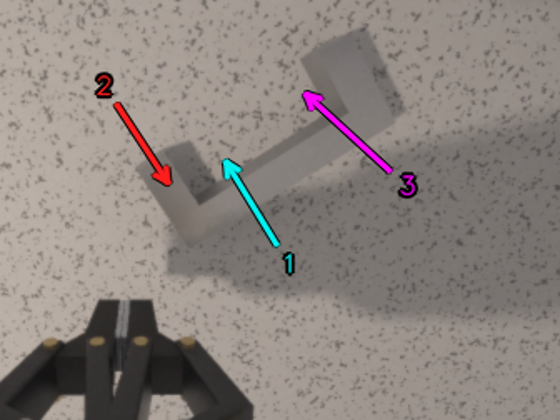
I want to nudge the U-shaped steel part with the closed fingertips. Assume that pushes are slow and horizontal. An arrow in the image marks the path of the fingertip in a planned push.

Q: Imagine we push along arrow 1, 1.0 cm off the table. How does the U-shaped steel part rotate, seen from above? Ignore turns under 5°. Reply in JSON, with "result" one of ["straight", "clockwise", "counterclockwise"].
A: {"result": "clockwise"}
